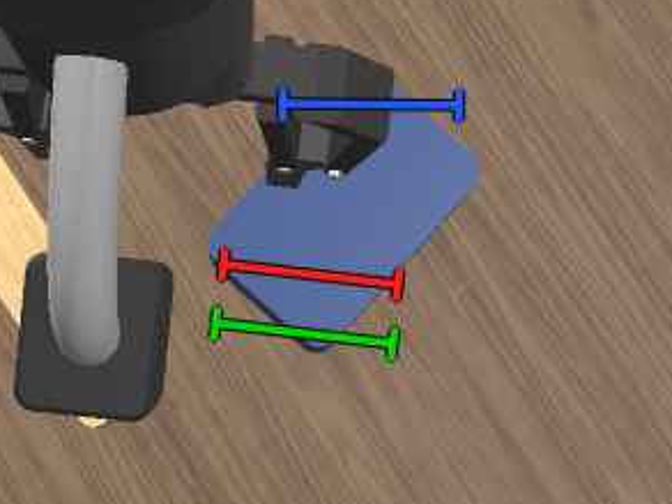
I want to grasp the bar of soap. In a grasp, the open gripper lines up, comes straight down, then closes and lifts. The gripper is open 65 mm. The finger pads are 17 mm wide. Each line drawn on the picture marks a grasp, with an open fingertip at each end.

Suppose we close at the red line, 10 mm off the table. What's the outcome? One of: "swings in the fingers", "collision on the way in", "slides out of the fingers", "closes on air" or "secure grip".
collision on the way in
